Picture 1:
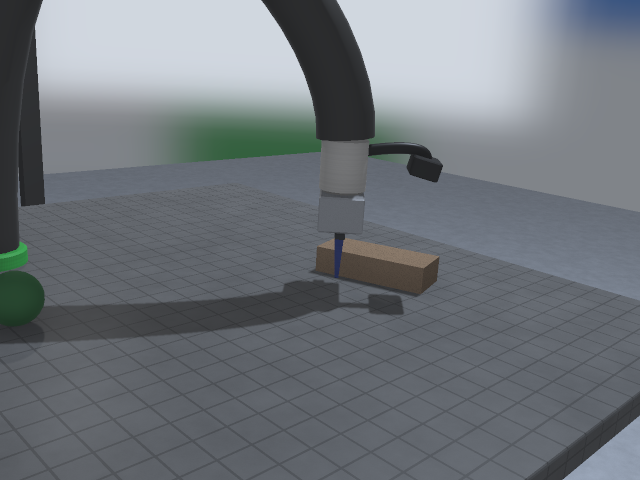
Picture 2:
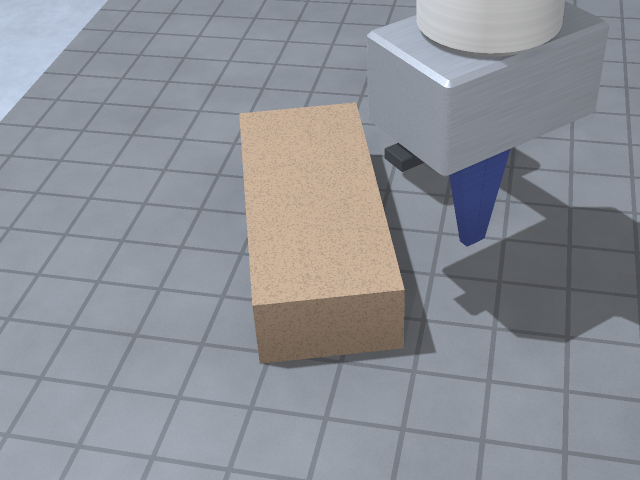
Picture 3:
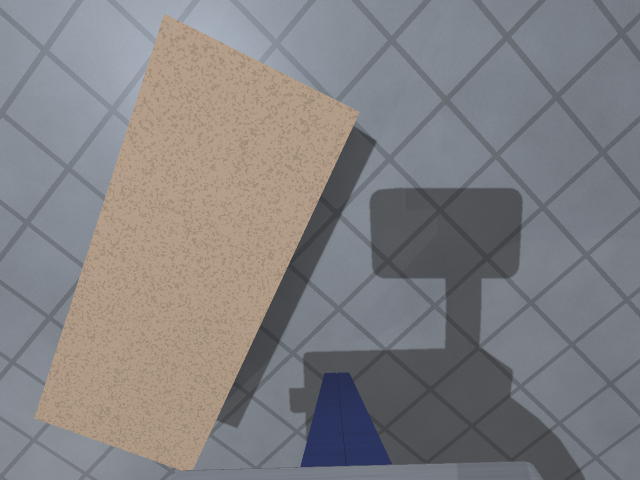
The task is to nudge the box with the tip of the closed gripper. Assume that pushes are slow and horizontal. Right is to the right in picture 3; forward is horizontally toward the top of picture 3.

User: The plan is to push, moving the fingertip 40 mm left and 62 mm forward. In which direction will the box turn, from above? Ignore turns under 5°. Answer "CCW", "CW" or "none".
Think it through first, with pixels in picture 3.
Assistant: The push goes from (336, 376) to (239, 240).
In picture 3, it goes mostly up.
The center of mass is at (197, 265).
The push's line passes right of the center of mass.
Pushing up, right of the center of mass, turns it counterclockwise.
Answer: CCW

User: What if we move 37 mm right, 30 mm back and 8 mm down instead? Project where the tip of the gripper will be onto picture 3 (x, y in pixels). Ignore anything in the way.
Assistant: (410, 419)

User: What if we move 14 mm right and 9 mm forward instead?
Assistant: (369, 359)
